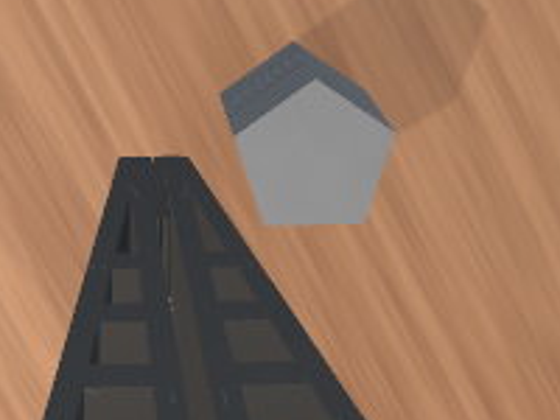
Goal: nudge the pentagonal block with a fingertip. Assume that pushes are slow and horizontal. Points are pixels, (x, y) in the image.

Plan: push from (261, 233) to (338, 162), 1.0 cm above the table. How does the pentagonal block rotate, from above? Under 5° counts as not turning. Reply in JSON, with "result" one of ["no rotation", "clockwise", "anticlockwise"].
{"result": "anticlockwise"}
